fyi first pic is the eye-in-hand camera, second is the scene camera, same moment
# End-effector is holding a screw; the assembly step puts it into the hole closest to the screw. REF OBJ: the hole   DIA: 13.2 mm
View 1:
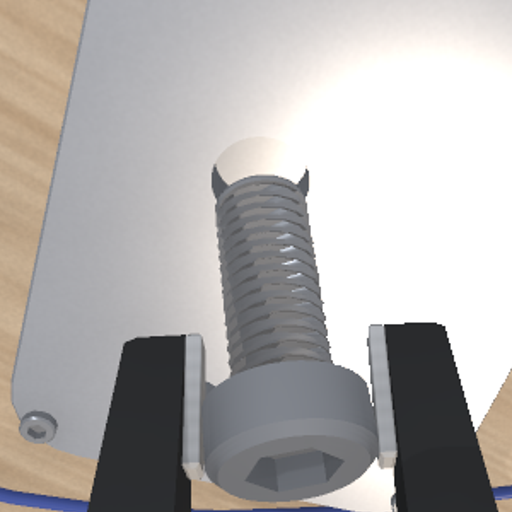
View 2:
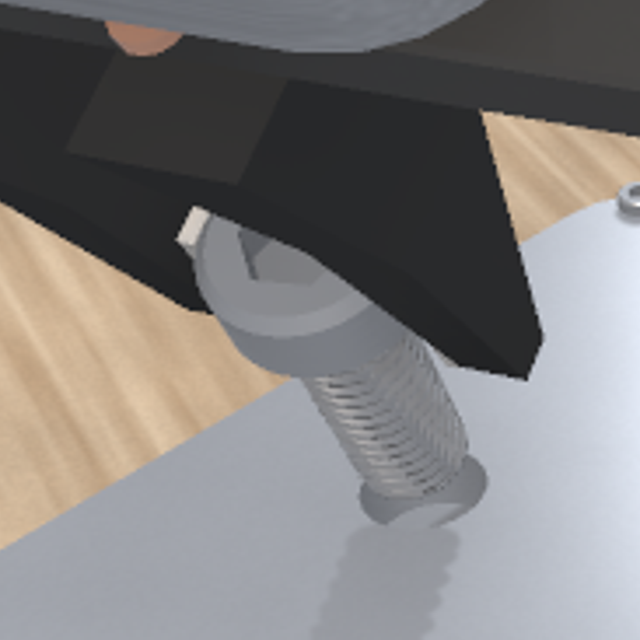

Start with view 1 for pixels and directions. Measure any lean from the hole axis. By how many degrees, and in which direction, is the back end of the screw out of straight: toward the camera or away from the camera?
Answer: 20.4°, away from the camera
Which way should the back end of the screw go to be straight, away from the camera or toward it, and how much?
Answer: Toward the camera, 20.4 degrees.
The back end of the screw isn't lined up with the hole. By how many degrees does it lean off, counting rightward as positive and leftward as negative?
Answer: +6.6°
